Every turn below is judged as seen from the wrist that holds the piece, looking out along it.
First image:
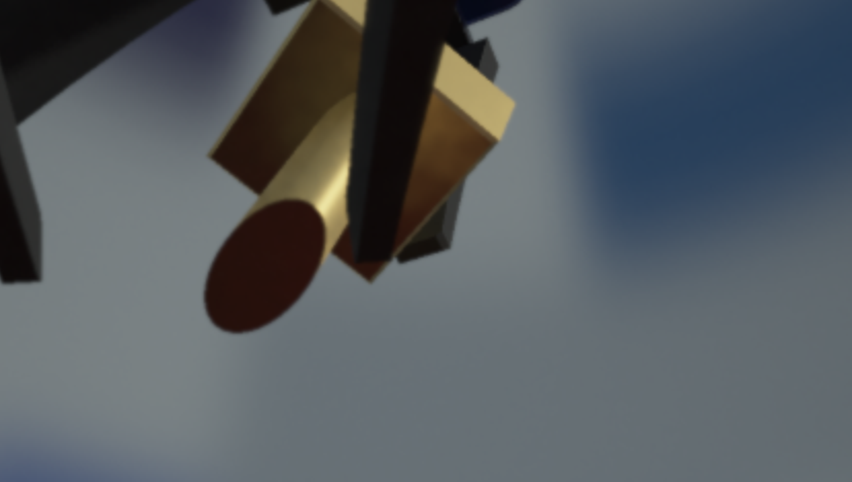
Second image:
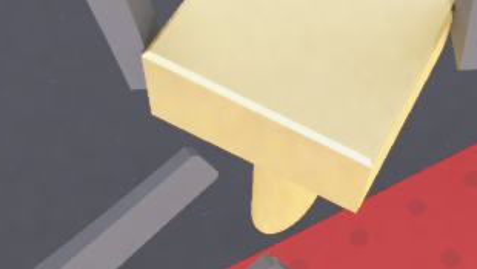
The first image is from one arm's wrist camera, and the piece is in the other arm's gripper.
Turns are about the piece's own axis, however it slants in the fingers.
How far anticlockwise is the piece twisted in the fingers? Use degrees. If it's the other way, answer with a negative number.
-30
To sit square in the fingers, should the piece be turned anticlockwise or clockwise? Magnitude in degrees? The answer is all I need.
anticlockwise, 30°
